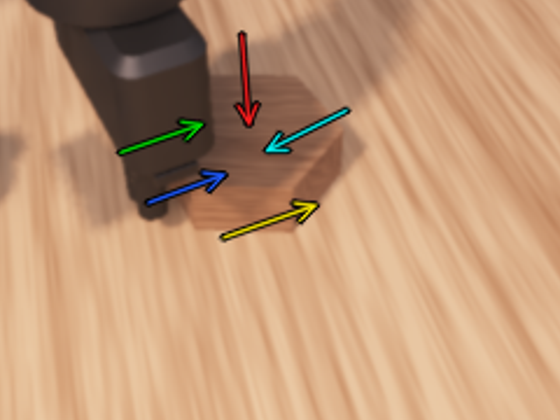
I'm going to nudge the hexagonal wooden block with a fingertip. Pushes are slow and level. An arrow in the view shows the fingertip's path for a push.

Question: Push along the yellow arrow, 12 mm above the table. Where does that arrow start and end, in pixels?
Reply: From [223, 237] to [314, 205]

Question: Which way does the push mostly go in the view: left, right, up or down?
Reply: right

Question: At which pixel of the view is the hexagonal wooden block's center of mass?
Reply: [248, 149]

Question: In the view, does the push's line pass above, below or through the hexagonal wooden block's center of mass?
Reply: Below it

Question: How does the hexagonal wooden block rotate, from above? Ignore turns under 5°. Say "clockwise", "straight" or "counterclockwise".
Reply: counterclockwise
